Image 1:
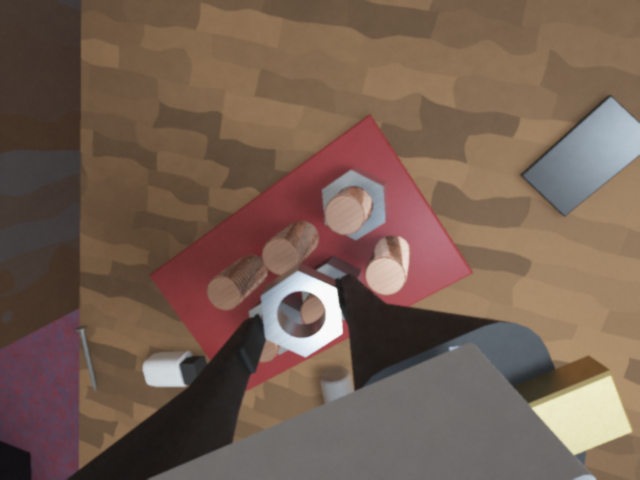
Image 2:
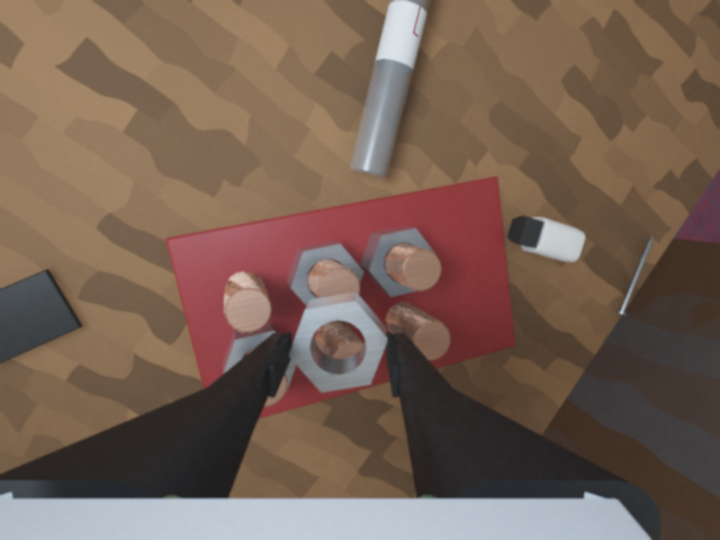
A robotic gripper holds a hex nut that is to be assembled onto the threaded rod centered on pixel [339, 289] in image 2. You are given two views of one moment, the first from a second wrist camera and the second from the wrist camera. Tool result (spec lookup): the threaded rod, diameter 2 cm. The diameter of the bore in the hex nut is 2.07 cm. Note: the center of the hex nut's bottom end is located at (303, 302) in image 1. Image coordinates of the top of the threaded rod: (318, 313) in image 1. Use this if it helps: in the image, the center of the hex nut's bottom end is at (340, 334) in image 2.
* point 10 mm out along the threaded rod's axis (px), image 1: (313, 322)
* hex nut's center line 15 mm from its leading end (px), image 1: (301, 313)
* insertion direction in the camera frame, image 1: [0.25, -0.25, 0.94]
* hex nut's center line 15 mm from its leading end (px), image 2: (338, 345)
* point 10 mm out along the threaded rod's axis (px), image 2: (344, 294)
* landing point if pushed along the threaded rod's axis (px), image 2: (329, 321)
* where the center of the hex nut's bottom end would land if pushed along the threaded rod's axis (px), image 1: (314, 286)
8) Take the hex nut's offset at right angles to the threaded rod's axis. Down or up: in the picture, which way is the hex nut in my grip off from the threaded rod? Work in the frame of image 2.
down
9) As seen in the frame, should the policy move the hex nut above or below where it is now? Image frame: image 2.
Above
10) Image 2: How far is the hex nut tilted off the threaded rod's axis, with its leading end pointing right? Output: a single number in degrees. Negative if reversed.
15.6
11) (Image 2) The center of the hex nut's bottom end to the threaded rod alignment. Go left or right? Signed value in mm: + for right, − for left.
4.5
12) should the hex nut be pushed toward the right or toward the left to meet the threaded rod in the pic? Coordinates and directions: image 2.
toward the right
